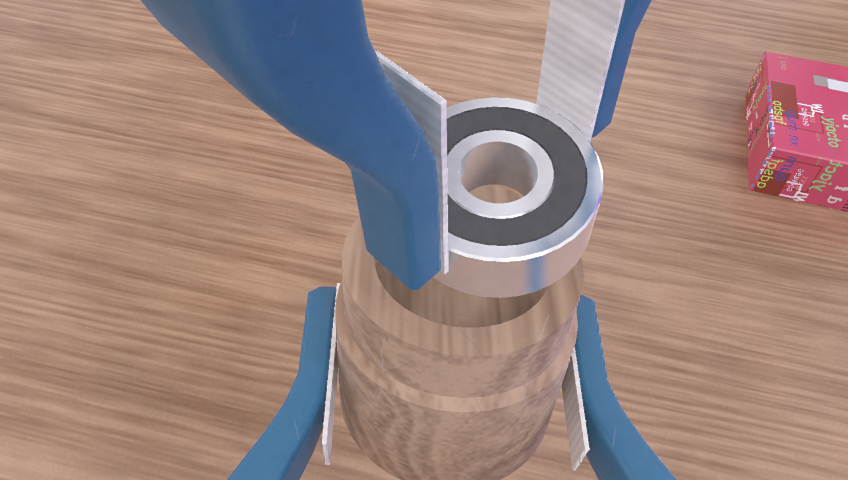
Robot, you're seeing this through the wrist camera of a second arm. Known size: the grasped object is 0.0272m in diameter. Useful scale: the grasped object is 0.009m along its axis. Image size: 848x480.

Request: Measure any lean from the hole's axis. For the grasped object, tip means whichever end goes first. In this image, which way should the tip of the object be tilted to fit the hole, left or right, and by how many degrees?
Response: Left, 3 degrees
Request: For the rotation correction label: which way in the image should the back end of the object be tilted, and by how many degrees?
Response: Right, 3°
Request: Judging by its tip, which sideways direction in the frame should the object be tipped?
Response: Left
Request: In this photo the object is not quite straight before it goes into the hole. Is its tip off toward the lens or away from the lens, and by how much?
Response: Away from the lens, 13°
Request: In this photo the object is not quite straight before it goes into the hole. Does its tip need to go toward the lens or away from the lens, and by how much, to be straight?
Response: Toward the lens, 13°
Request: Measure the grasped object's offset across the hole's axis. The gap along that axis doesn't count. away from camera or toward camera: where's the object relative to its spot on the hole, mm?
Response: toward camera, 3.0 mm
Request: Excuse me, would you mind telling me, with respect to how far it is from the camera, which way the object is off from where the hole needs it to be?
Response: Too near the camera
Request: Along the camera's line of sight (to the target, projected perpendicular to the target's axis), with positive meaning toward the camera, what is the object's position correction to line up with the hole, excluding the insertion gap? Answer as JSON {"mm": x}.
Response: {"mm": -3.0}
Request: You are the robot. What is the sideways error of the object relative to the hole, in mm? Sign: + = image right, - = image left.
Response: +3.7 mm
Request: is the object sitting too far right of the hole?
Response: yes
